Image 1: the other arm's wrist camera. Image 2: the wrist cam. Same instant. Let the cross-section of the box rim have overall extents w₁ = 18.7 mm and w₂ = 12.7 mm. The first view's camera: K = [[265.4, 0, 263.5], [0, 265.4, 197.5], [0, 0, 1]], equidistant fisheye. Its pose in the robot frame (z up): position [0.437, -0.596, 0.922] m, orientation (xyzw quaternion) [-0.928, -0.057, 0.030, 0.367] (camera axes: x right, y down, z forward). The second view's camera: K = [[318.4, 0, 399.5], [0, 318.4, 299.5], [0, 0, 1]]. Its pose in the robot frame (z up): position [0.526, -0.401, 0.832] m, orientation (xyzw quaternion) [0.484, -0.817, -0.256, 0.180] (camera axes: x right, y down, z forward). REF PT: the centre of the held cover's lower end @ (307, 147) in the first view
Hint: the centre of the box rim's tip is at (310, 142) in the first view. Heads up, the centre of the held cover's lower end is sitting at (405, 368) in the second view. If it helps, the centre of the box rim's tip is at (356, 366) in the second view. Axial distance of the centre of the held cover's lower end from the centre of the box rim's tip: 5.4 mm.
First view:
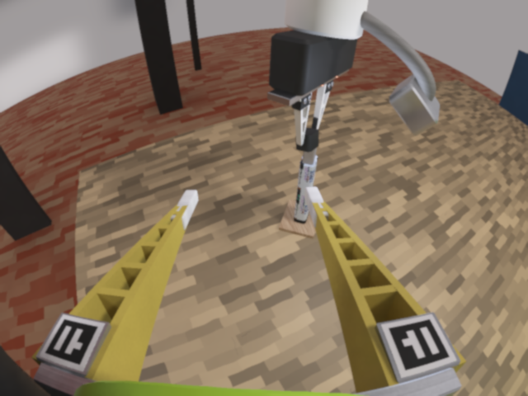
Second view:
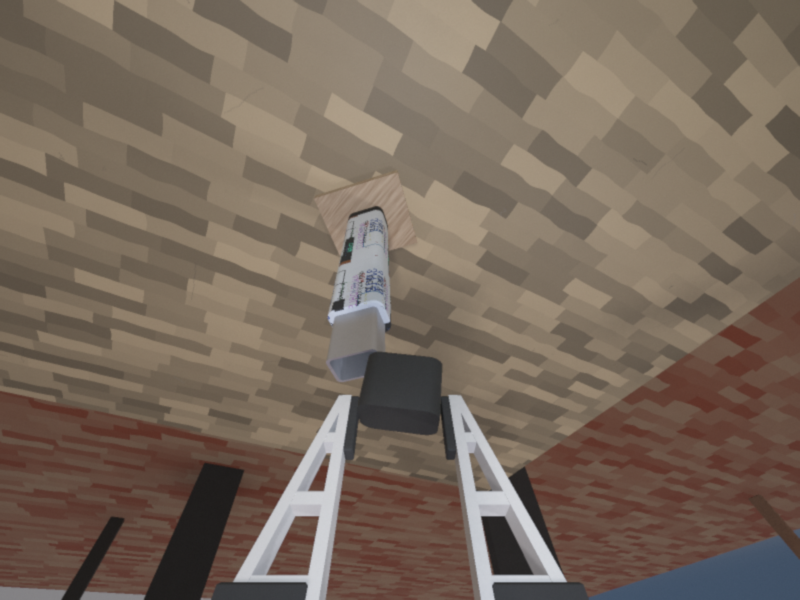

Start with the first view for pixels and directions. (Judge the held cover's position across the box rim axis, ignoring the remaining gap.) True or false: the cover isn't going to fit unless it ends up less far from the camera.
False
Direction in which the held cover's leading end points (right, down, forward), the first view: [0.07, 0.85, 0.53]
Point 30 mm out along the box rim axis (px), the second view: (349, 448)

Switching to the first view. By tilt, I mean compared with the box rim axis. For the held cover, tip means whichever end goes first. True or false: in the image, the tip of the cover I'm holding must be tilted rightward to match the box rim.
False

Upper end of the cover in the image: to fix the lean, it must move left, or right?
right
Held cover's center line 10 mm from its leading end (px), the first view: (307, 138)
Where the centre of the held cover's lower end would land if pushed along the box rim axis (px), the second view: (404, 356)
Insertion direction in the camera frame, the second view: [-0.05, -0.59, 0.80]

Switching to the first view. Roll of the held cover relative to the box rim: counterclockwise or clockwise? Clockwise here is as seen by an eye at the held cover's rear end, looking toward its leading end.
Clockwise
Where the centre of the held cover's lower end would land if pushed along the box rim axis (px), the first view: (307, 151)

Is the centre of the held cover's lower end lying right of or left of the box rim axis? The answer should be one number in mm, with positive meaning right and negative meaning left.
-3.1

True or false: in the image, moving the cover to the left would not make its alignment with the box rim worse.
False
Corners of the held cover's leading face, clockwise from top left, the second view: (367, 349), (443, 357), (439, 385), (371, 377)

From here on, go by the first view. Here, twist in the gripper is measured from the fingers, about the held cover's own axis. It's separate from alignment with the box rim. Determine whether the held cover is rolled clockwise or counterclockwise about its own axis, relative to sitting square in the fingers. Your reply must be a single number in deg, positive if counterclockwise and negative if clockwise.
1

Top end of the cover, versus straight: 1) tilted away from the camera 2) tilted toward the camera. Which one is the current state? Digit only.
1
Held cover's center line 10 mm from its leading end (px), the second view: (401, 396)
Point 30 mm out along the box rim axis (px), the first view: (313, 119)

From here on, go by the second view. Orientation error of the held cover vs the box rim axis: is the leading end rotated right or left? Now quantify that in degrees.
10 deg right
